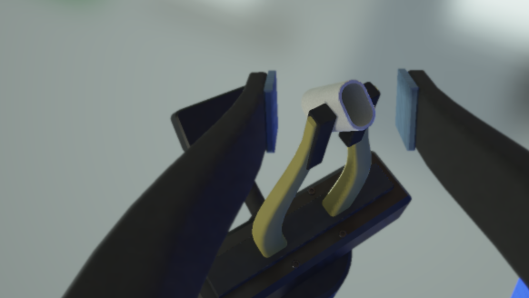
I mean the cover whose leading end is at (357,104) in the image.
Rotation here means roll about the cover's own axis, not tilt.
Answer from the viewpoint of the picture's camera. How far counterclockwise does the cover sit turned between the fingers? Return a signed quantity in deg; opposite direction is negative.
2
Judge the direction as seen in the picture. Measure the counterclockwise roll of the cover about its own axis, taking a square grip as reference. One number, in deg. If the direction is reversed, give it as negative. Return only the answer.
2
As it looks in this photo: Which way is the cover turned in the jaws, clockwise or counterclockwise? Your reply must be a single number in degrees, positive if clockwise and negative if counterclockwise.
-2
